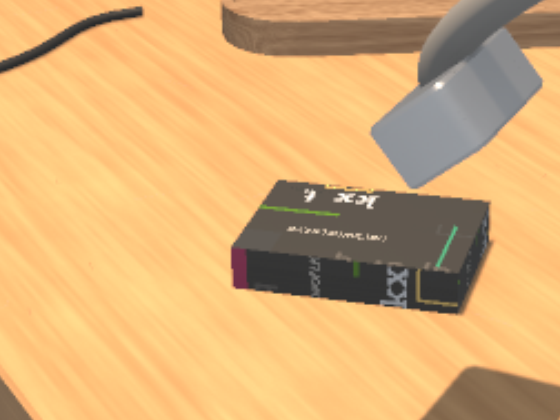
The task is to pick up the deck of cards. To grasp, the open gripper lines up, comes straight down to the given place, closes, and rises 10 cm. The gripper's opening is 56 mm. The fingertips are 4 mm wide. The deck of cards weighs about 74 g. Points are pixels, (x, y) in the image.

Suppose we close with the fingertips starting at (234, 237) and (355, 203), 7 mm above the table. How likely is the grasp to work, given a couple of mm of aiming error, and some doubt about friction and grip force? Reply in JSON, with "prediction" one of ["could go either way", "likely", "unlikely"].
{"prediction": "unlikely"}
